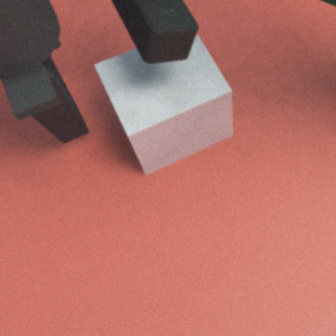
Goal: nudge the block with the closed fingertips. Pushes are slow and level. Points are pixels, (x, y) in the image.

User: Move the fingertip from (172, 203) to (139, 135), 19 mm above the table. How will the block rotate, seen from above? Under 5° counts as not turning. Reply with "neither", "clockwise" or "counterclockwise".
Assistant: clockwise
